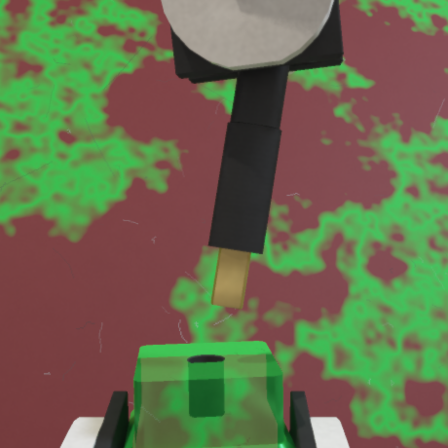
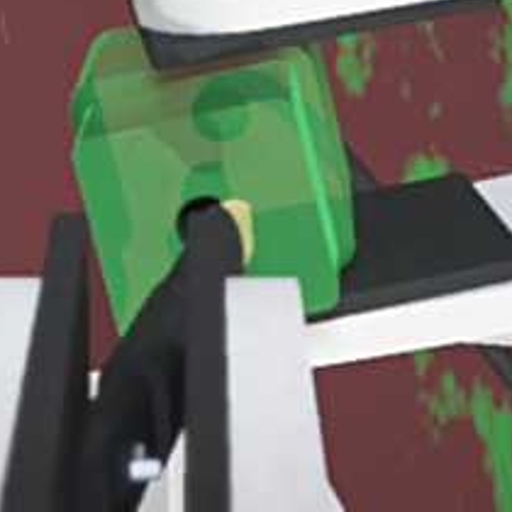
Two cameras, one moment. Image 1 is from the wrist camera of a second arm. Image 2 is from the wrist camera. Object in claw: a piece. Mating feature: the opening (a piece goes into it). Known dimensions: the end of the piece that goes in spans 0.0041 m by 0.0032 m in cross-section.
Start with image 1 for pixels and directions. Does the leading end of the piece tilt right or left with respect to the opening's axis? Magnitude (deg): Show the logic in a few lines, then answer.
Leading end at [226, 306]
20 mm back along its center line: [251, 150]
If it were straight, that would be at [223, 147]
The difference has a component of 27.7 px right
At about 7.91 px/mm, that's 27.7 / 7.91 = 3.5 mm
Its rear end leans asin(3.5 / 20) = 10° that way, so its leading end points left
Answer: left, 10°
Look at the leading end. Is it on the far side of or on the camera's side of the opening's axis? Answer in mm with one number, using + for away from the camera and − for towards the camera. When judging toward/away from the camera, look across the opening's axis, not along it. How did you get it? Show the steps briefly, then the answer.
Image 1: leading end at [226, 306], opening at [205, 359]
Image 2: leading end at [235, 227], opening at [206, 225]
Let g be the gap along the axis, d the offset away from image 1's camera, and s the offset to the right in image 1
s ≈ 2.8 mm
In image 1 it looks 6.4 mm out along the axis: 0.97 g + 0.26 d = 6.4
In image 2 it looks 2.2 mm across the axis (right is positive): -0.96 d - 0.29 s = 2.2
Solving: g = 7.4 mm, d = -3.1 mm
Answer: -3.1
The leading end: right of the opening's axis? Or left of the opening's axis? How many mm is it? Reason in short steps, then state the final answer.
Leading end at [226, 306], opening at [205, 359]
Gap along the axis ≈ 7.5 mm
Pushed straight in, it lands at [227, 365]
Its miss has a component of 21.5 px right
Scale that way ≈ 7.77 px/mm
Offset = 21.5 / 7.77 = 2.8 mm
Answer: right, 2.8 mm
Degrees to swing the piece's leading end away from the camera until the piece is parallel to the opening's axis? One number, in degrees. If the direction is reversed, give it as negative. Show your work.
If it were straight, the piece would be seen about 80° from end-on
It's seen about 84° from end-on
Its rear end leans 84 - 80 = 4° away from the camera, so its leading end points towards the camera
Answer: 4
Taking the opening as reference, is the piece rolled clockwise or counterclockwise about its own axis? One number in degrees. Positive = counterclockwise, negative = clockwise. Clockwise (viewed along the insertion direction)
-8
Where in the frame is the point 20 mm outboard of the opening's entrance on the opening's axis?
[203, 206]
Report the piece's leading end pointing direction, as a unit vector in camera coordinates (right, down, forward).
[-0.16, 0.99, -0.05]
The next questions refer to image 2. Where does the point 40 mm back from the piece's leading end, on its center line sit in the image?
[121, 440]
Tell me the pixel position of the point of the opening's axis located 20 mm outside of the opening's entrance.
[189, 352]
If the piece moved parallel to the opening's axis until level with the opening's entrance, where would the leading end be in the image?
[239, 186]
